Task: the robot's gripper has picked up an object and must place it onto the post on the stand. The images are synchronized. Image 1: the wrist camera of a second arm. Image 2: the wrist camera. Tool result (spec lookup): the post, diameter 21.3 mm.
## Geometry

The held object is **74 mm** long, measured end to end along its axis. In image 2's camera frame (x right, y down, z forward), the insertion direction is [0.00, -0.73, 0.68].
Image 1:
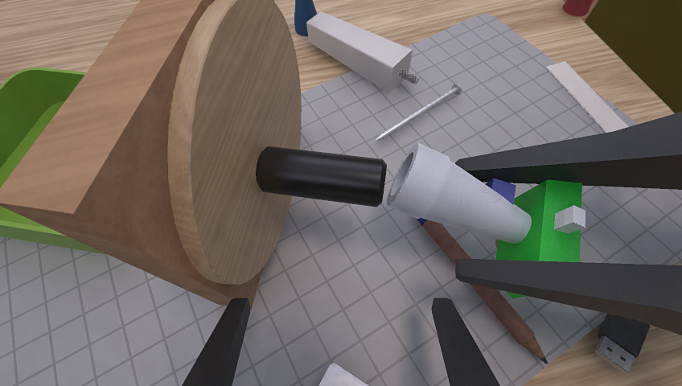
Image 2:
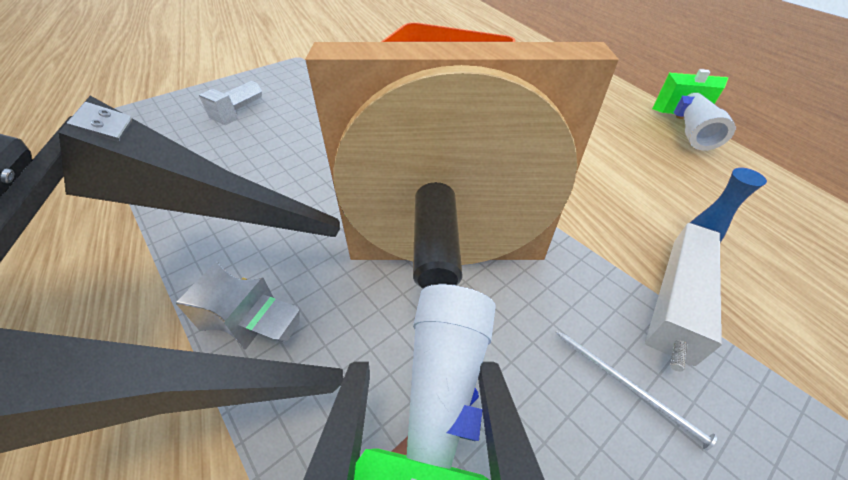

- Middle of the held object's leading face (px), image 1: [401, 173]
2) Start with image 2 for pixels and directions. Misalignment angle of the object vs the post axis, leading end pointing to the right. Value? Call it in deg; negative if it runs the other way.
13
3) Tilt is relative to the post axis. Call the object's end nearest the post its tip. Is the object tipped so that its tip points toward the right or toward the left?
Its tip points toward the right.
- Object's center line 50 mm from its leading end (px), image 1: [500, 219]
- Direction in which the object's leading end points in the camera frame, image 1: [-0.91, -0.42, -0.02]
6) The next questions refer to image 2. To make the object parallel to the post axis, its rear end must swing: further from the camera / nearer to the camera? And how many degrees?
Nearer, 13 degrees
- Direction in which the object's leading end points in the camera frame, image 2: [0.21, -0.86, 0.46]
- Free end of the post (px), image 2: [437, 280]
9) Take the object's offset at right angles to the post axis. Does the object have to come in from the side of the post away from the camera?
Yes
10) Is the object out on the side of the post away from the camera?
Yes
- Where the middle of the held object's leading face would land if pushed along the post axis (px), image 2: [456, 285]
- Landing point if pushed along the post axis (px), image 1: [385, 172]
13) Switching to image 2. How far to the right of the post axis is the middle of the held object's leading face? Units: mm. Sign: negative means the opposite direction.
7.9
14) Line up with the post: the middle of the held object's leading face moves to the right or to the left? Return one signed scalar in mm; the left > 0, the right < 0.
7.9
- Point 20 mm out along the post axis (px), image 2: [439, 322]
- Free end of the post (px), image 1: [384, 183]
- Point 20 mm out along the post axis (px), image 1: [430, 189]
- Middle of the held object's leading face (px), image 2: [457, 300]
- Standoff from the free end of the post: 7.5 mm
